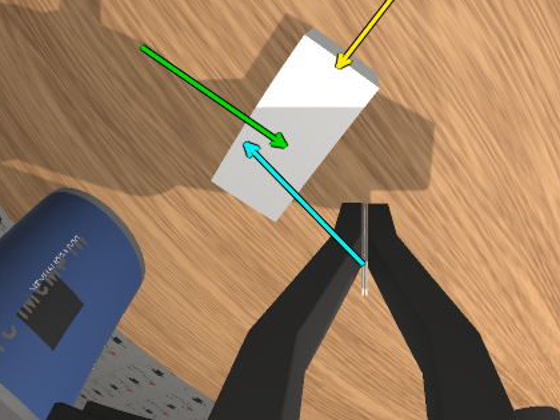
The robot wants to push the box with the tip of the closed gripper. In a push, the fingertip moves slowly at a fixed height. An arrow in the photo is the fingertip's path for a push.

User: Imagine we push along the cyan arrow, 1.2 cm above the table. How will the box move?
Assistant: It slides, and turns clockwise by about 50° (seen from above).
